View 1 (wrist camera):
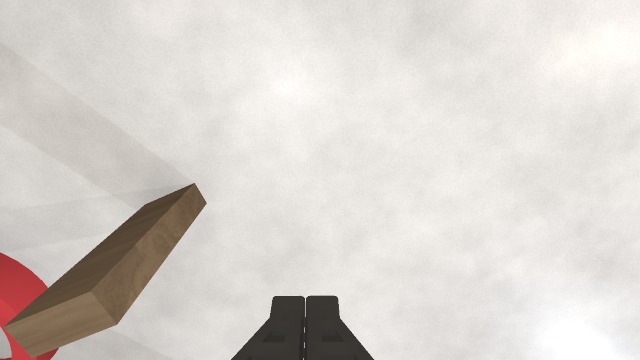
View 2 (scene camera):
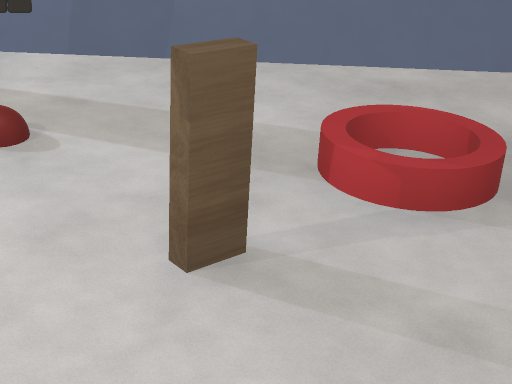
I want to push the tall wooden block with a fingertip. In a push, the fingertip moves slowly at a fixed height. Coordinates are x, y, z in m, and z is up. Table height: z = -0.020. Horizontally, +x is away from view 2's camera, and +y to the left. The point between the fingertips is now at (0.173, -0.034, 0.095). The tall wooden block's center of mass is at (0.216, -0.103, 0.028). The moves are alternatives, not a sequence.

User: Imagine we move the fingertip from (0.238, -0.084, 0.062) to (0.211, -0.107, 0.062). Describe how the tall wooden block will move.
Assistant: It starts to tip over.

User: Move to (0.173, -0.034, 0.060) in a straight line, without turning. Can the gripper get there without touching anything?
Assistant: Yes

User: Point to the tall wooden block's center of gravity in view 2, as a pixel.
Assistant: (211, 157)
